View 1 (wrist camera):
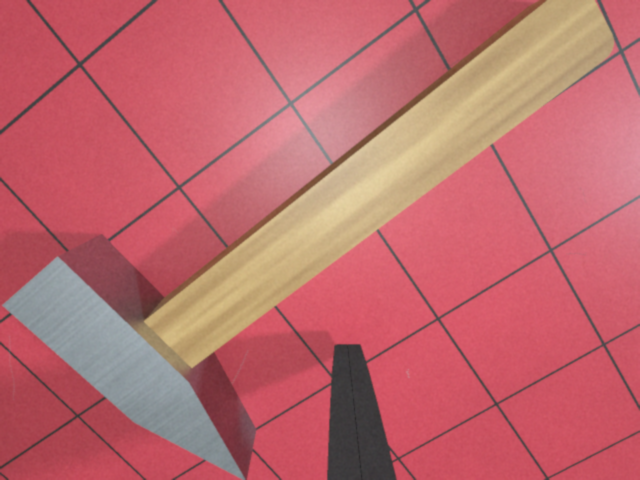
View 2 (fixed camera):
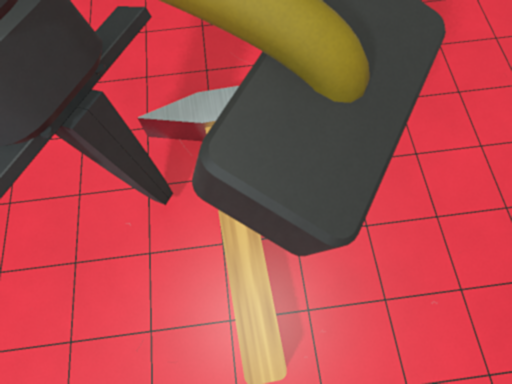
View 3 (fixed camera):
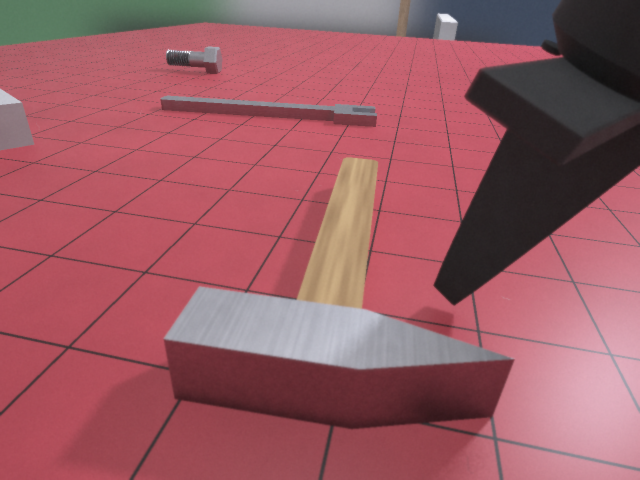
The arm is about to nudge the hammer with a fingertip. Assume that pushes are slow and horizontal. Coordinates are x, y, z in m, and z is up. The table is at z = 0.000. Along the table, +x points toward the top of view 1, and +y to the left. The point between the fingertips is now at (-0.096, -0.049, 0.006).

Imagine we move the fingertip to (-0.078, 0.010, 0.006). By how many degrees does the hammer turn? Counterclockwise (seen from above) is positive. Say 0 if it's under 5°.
21
